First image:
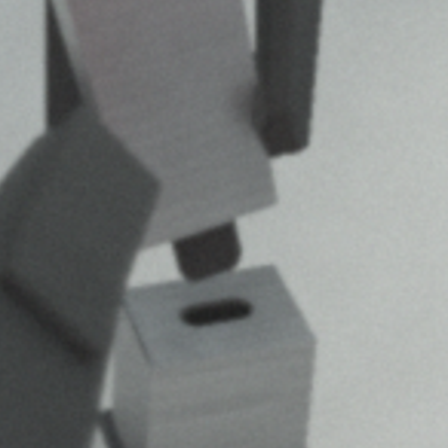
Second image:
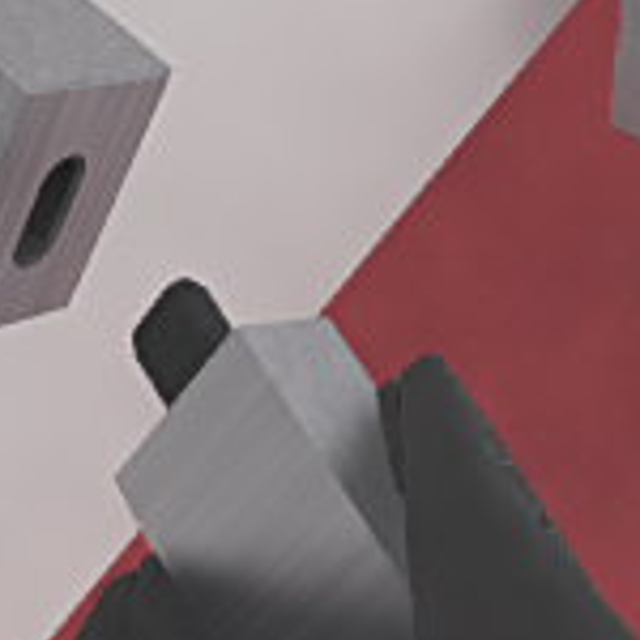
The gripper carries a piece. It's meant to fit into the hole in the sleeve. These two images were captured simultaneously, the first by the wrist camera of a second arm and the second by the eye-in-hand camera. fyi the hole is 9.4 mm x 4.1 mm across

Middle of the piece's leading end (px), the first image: [212, 270]
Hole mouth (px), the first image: [216, 312]
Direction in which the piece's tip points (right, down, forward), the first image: [0.13, 0.90, 0.41]
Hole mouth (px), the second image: [49, 212]
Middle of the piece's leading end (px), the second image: [161, 308]
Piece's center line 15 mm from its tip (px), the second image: [256, 462]
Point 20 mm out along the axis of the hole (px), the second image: [233, 374]
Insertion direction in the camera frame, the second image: [-0.72, -0.67, 0.19]
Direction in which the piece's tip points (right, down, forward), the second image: [-0.50, -0.84, 0.20]
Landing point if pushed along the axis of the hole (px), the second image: [70, 228]
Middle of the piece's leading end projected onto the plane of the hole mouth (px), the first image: [208, 331]
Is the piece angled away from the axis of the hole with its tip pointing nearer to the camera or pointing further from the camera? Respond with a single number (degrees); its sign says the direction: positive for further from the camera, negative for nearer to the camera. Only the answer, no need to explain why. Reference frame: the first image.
-7
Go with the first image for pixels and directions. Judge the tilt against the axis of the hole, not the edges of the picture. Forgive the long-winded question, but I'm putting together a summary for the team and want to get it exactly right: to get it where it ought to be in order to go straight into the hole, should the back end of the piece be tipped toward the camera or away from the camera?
Toward
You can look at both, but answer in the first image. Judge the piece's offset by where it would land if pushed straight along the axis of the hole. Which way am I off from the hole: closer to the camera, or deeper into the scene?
Closer to the camera.
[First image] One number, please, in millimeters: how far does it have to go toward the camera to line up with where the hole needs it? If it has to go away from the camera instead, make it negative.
-4.3 mm
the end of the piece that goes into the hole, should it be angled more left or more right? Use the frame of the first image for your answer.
left
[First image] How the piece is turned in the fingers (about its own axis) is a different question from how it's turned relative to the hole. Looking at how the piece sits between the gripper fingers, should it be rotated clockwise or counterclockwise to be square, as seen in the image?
Clockwise
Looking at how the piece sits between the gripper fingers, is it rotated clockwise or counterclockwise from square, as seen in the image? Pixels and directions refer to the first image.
Counterclockwise
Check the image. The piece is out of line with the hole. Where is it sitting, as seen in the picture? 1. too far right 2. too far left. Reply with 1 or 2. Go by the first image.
2
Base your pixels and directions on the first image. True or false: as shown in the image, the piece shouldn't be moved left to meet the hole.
True
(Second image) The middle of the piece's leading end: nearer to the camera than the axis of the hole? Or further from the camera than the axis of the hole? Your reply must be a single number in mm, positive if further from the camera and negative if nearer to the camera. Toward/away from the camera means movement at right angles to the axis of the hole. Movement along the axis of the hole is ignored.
4.4
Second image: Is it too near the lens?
No
